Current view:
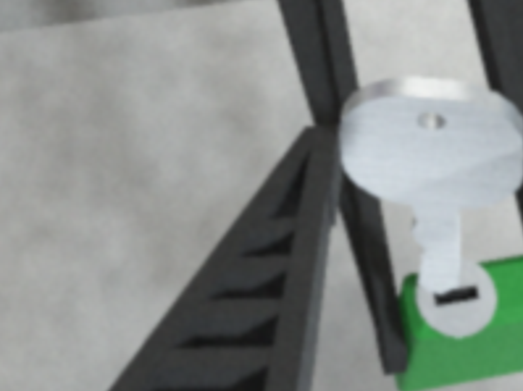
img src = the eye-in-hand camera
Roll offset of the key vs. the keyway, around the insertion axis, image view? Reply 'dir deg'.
cw 19

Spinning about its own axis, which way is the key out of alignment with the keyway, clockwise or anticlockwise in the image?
It's out clockwise.

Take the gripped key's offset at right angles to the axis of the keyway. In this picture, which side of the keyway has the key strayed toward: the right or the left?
It has strayed toward the left.

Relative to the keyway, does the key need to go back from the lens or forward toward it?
Back from the lens, 2.2 mm.

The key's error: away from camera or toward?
Toward the camera.

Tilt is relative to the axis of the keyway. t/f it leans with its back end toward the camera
false

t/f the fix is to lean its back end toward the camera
true

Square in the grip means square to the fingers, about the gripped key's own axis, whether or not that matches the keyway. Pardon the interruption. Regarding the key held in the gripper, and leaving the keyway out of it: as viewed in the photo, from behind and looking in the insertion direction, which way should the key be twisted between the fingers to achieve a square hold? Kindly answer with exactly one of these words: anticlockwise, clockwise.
anticlockwise

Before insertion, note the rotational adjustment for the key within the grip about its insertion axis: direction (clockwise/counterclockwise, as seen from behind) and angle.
Counterclockwise, 7°

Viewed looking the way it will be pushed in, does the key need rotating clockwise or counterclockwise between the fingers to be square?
counterclockwise

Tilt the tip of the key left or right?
Left

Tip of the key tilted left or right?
Right
